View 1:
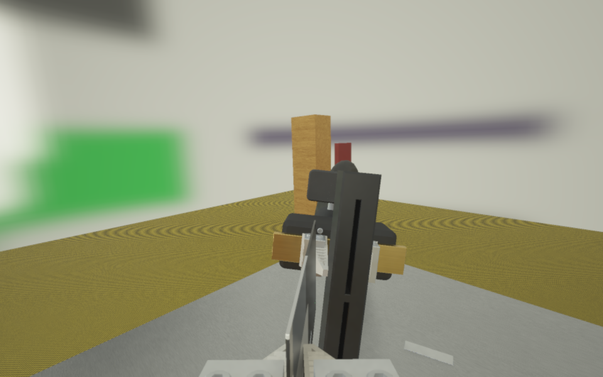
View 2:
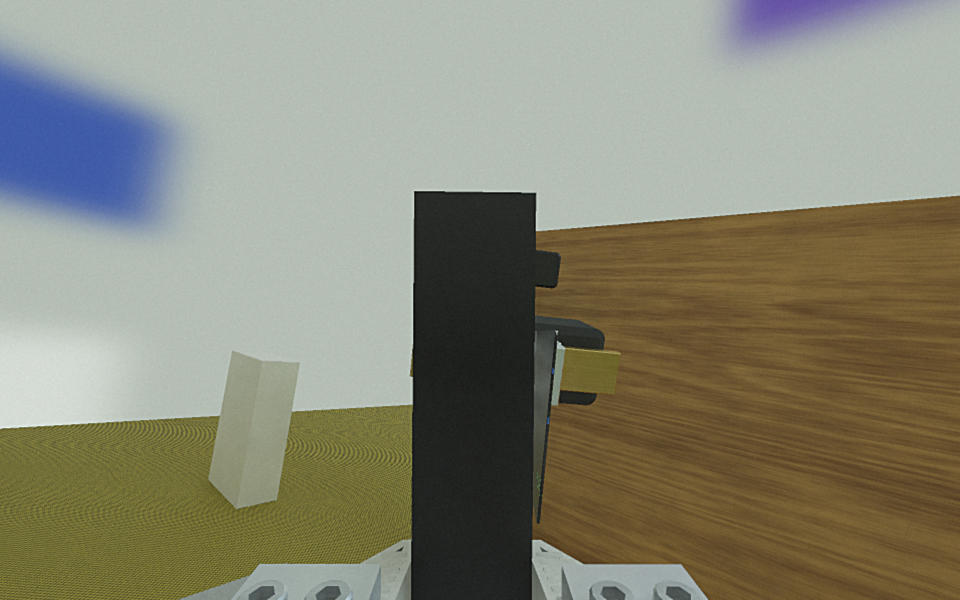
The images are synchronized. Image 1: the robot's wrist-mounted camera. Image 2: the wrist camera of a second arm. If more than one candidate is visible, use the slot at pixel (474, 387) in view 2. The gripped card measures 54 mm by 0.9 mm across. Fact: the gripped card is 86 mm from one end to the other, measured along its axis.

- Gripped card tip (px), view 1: [315, 266]
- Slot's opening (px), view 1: [353, 248]
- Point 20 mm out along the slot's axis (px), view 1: [359, 260]
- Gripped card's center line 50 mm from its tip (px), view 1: [305, 328]
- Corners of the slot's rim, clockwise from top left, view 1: [356, 199], [361, 200], [350, 294], [345, 294]
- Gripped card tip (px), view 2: [547, 425]
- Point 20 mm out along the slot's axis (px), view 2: [474, 373]
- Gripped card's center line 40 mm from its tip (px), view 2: [534, 401]
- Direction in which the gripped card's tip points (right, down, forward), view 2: [-0.05, -0.08, -1.00]
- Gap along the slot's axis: 4.2 mm
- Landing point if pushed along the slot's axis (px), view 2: [550, 430]
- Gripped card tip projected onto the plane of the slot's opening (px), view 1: [315, 263]
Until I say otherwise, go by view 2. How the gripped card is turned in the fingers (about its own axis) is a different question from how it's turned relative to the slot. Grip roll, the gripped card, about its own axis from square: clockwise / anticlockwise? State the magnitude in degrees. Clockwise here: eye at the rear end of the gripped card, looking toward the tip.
Anticlockwise, 1°
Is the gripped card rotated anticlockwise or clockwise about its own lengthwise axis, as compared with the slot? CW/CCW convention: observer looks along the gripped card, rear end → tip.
Anticlockwise
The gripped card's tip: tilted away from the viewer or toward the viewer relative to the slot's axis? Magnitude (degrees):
Toward, 6°
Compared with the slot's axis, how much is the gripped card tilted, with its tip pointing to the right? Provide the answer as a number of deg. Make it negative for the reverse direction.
-1
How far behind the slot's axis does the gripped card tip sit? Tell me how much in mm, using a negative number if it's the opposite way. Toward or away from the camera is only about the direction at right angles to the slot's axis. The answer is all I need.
17.8
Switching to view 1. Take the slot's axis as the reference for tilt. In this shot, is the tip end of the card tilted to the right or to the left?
It's tilted to the right.
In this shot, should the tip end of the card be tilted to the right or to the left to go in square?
It should be tilted to the left.
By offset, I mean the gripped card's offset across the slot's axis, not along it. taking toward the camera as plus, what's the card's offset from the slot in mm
-4.7 mm
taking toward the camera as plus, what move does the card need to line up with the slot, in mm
+4.7 mm
